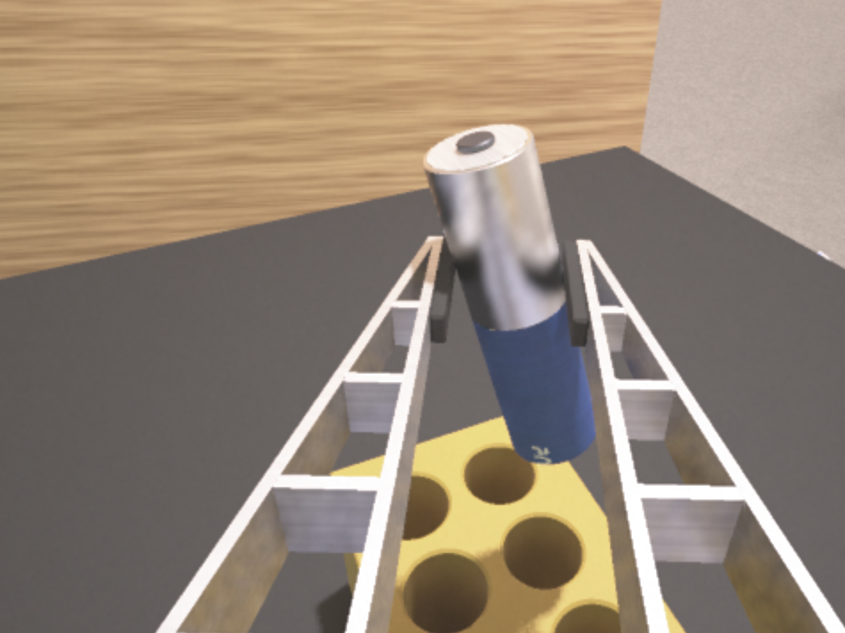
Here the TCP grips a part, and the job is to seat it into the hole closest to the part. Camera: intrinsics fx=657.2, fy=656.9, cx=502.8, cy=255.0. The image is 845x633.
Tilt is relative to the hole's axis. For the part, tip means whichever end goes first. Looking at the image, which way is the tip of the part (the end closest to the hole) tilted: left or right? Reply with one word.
right
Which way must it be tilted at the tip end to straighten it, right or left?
left
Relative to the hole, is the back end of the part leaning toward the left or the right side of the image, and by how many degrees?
Toward the left side, 15 degrees
